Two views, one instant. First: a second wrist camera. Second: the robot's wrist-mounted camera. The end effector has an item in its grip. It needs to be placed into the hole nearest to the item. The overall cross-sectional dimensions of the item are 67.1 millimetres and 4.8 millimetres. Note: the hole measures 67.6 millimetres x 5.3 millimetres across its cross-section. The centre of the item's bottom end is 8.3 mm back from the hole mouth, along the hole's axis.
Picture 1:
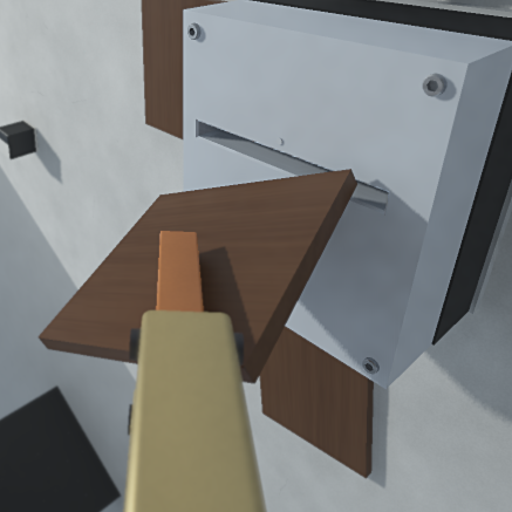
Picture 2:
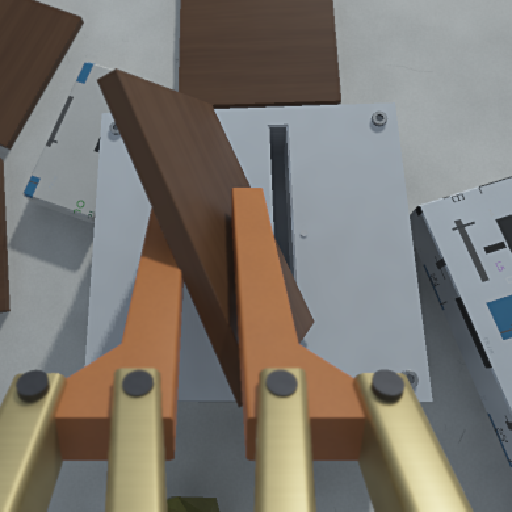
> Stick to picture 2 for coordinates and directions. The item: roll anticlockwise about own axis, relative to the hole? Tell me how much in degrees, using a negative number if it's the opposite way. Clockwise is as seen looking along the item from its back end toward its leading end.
22

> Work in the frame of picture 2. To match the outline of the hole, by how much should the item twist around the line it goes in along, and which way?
Clockwise, 22°.

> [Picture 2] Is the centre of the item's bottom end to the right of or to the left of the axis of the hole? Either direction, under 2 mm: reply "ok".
Left

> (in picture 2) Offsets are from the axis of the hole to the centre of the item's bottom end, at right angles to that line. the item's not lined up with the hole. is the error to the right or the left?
to the left

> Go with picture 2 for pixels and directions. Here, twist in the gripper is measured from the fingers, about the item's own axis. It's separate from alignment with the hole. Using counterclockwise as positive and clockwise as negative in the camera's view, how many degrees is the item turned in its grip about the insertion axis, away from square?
+26°

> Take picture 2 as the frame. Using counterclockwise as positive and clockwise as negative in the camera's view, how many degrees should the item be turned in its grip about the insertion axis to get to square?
-26°

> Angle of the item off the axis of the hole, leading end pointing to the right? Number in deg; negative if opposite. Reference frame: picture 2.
14

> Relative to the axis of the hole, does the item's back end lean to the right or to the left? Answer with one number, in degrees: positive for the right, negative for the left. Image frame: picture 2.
-14

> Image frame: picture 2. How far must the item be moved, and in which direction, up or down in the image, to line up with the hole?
4.4 mm down

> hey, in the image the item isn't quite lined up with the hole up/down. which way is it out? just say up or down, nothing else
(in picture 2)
up

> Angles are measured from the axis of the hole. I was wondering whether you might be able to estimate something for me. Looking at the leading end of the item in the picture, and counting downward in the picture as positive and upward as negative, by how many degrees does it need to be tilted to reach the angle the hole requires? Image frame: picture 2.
+17°

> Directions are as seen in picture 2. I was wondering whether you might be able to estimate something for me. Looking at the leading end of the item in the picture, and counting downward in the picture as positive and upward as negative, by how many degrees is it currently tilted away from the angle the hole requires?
-17°
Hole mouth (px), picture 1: [278, 160]
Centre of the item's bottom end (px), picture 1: [245, 189]
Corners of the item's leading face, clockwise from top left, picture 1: [160, 194], [351, 168], [358, 183], [167, 205]
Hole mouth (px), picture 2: [283, 233]
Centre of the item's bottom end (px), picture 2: [253, 212]
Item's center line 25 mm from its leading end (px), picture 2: [229, 217]
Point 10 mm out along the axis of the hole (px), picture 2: [284, 225]
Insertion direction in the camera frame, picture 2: [0.09, 0.37, 0.92]
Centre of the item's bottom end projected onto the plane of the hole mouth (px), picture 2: [254, 219]
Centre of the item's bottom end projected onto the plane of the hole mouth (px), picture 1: [264, 181]
